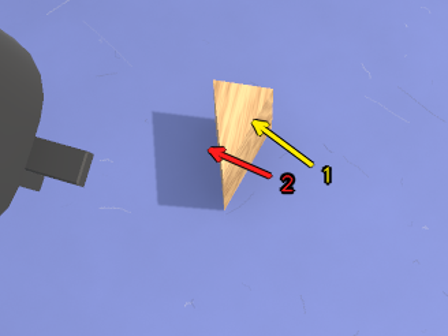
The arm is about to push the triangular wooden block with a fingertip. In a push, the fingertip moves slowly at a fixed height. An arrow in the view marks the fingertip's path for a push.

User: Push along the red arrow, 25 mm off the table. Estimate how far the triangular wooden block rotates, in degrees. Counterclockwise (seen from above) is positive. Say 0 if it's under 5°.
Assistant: -43
